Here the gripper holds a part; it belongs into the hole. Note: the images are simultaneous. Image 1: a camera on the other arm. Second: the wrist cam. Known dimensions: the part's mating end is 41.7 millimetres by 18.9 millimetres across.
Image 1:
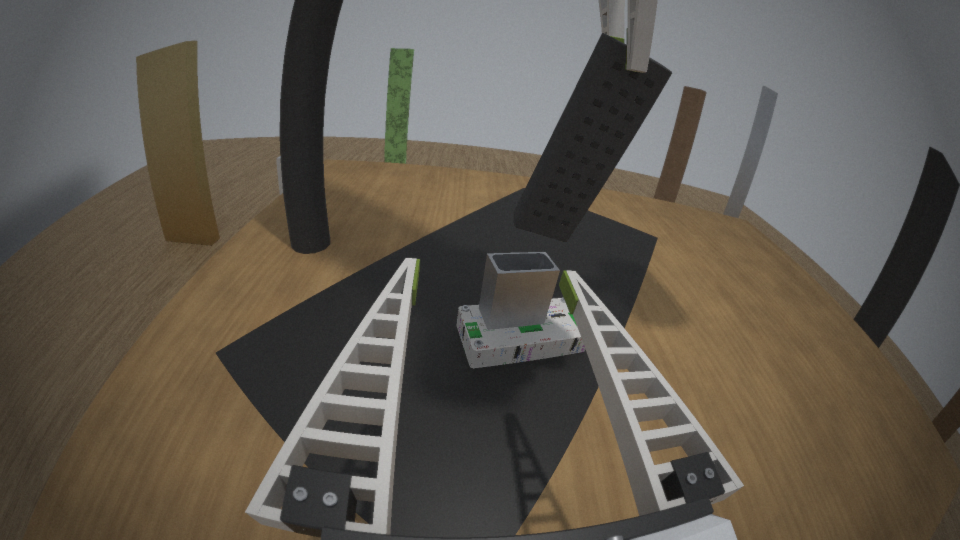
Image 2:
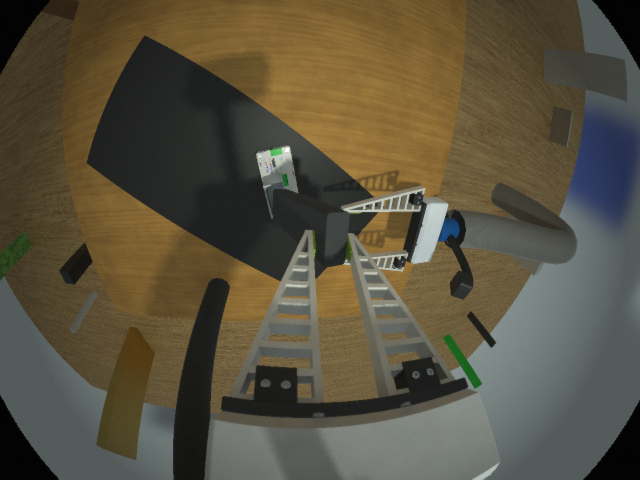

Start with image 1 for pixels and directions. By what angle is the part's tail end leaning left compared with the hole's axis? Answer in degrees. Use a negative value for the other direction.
-14
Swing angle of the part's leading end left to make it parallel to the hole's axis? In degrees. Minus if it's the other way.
-14
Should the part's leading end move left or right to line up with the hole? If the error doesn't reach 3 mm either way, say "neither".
left
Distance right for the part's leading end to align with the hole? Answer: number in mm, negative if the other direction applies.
-6
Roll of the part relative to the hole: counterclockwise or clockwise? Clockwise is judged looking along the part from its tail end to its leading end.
clockwise
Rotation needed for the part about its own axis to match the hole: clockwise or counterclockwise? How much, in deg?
15° counterclockwise
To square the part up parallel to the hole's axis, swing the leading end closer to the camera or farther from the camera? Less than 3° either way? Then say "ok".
closer
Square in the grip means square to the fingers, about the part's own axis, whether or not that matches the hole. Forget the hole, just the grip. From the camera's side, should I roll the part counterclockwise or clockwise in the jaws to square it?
clockwise
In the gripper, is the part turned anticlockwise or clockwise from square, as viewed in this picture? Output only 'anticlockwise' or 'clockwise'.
anticlockwise
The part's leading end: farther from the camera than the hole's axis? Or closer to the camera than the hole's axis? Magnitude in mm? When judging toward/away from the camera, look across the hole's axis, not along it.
2 mm closer
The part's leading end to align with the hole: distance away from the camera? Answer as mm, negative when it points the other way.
2
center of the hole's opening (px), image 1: [523, 261]
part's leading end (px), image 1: [540, 226]
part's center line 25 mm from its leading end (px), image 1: [555, 200]
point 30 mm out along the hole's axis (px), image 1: [531, 226]
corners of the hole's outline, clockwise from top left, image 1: [490, 254], [544, 253], [556, 268], [500, 271]
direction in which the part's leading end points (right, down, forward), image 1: [-0.31, 0.64, 0.71]
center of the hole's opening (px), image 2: [276, 200]
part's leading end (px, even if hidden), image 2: [279, 205]
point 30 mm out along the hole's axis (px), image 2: [277, 209]
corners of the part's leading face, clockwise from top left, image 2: [273, 189], [287, 189], [286, 220], [273, 221]
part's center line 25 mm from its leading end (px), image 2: [286, 209]
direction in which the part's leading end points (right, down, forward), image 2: [-0.46, -0.30, 0.83]
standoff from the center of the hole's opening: 32 mm
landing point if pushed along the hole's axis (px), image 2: [279, 196]
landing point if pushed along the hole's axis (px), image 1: [531, 264]
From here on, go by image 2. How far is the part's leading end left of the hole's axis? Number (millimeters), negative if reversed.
-4
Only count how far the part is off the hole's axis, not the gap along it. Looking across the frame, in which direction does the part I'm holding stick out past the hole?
To the right.
